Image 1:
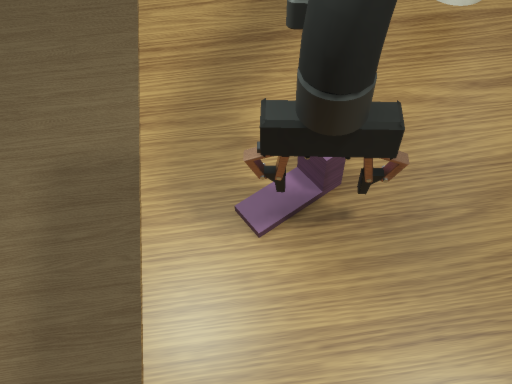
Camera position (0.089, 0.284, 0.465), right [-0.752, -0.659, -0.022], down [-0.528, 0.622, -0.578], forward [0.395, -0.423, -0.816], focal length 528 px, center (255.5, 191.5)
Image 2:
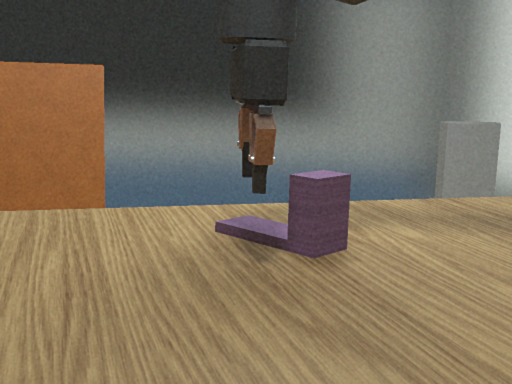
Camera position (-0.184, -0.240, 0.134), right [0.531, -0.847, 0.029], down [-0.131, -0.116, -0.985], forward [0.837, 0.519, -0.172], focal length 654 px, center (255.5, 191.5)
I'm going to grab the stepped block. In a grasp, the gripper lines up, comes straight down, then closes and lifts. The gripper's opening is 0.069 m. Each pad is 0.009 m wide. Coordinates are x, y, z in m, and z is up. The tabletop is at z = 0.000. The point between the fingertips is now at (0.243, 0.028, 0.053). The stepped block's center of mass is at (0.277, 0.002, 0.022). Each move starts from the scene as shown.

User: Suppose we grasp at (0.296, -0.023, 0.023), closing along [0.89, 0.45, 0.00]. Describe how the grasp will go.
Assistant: It slips out of the fingers as they lift.

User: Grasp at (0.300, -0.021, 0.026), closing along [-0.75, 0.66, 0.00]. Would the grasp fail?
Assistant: Yes.

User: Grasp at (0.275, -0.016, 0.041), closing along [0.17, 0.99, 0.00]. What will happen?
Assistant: It's held firmly, and lifts cleanly.
